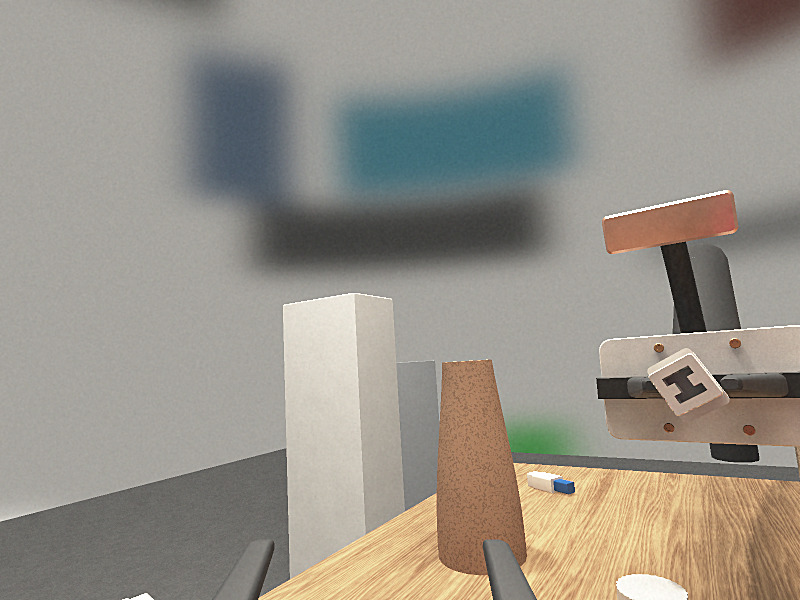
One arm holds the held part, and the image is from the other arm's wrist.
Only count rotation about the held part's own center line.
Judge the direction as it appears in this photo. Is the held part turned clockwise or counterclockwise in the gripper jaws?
counterclockwise
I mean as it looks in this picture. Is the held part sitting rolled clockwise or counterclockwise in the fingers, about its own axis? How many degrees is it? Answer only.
28° counterclockwise
